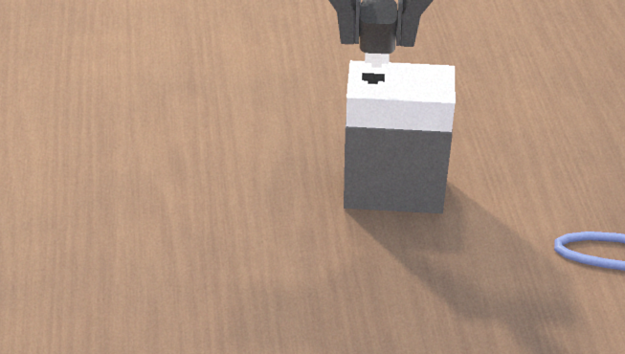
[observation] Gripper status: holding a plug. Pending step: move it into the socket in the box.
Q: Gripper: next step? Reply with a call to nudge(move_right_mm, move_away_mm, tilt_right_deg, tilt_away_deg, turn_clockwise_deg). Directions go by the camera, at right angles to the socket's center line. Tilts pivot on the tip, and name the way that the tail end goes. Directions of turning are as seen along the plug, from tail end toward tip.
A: nudge(-1.4, 3.4, 0, 21, 1)

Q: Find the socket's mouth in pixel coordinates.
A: (373, 77)

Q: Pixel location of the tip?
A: (377, 58)

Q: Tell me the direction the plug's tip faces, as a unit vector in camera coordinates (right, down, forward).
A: [0.02, 0.38, 0.93]

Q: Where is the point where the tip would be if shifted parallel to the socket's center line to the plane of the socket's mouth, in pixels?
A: (375, 81)

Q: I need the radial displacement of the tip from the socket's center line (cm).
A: 0.37 cm
